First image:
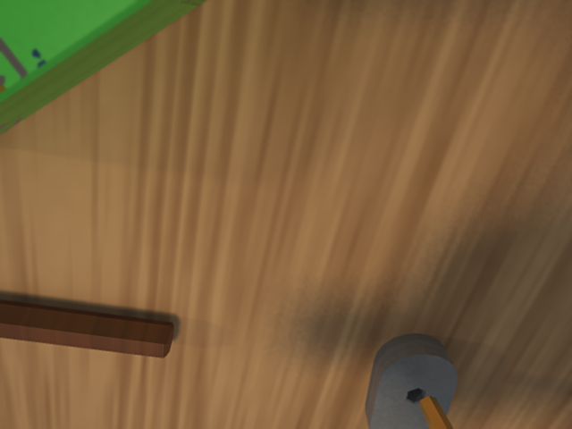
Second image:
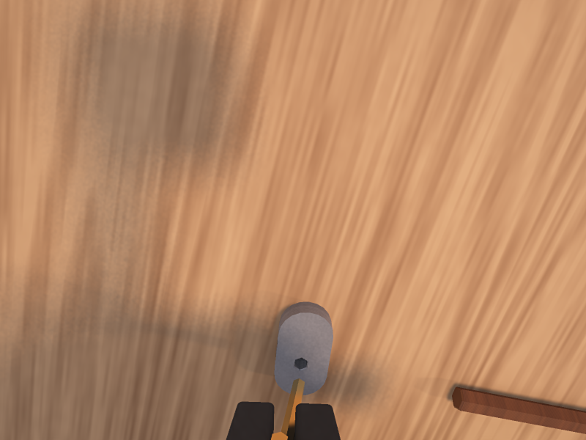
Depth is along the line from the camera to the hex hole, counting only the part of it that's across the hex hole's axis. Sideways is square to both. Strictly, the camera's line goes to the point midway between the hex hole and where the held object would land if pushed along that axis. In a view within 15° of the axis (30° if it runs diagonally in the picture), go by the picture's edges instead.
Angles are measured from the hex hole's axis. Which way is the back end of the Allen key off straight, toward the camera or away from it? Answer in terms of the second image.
Toward the camera, by 3°.

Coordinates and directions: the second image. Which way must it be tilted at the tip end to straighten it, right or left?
left

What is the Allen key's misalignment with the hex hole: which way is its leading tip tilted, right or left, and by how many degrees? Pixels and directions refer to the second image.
Right, 9 degrees

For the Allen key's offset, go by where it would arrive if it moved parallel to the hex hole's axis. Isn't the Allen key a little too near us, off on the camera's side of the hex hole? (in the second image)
No

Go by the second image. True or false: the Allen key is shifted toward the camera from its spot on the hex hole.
False
